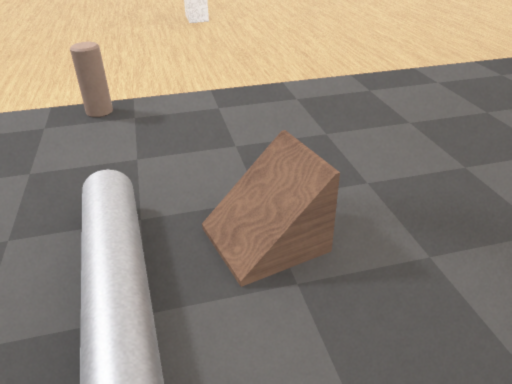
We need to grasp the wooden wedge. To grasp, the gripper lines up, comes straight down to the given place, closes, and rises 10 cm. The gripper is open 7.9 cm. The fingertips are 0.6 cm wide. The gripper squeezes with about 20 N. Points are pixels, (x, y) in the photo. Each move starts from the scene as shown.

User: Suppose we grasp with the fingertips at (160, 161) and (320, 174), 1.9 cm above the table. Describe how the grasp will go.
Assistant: A finger catches its edge, and pushes it aside.

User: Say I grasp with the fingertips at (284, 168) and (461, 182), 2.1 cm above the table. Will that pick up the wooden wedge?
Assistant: No
